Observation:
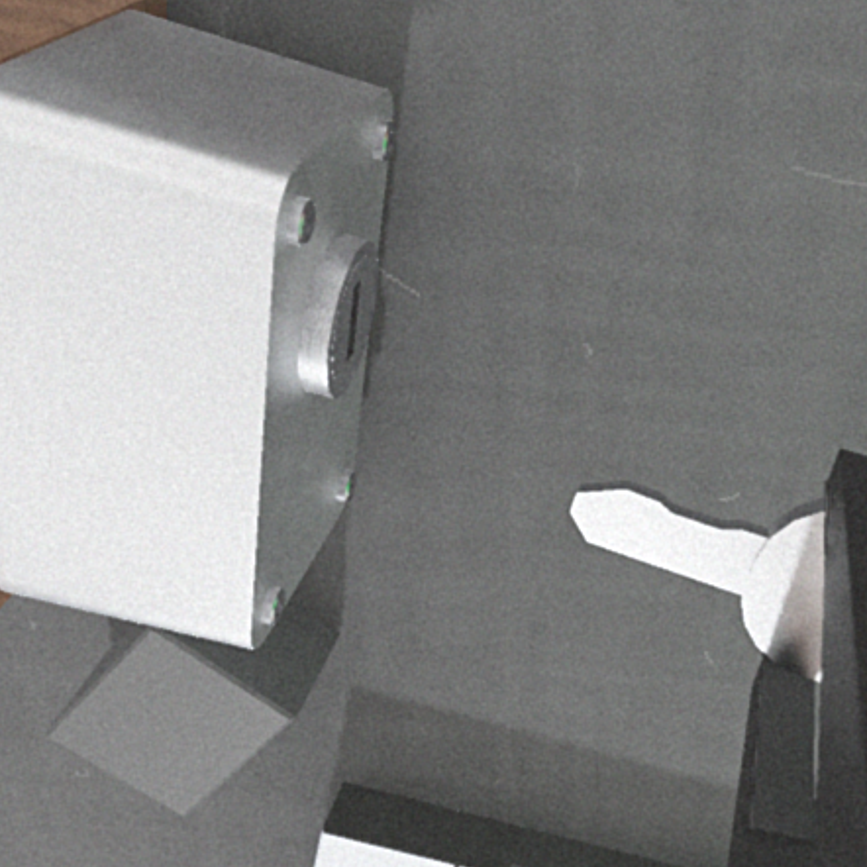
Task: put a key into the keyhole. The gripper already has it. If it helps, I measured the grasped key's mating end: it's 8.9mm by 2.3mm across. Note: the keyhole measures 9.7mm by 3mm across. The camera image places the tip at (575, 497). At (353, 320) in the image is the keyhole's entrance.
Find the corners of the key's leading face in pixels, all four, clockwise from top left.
(580, 483), (574, 501), (570, 511), (576, 493)
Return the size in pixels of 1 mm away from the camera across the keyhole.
2.1
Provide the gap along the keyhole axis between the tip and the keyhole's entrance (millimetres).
29.4 mm
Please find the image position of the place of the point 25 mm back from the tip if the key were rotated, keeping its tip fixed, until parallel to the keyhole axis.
(780, 552)
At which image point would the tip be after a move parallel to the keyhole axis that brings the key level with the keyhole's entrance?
(318, 429)
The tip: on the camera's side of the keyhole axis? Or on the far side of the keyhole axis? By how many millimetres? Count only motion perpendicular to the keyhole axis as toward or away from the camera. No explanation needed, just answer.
Camera's side, 4.2 mm
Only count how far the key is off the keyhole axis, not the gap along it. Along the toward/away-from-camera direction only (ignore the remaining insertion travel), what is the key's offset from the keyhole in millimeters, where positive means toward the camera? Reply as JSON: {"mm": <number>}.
{"mm": 4.2}
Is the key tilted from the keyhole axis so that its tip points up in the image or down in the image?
Up
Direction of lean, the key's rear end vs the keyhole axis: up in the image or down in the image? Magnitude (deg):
Down, 5 degrees
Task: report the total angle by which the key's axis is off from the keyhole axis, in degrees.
5 degrees
